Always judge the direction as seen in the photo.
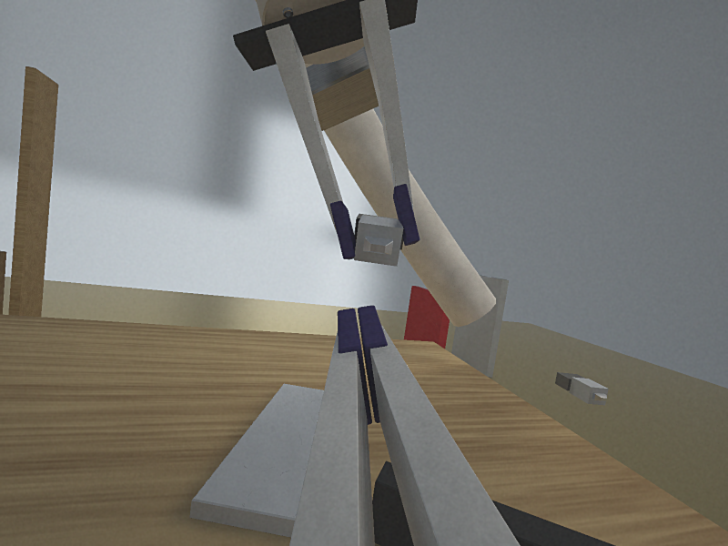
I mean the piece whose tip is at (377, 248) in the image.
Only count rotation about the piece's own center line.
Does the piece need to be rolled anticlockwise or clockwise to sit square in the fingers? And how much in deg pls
anticlockwise, 22 degrees
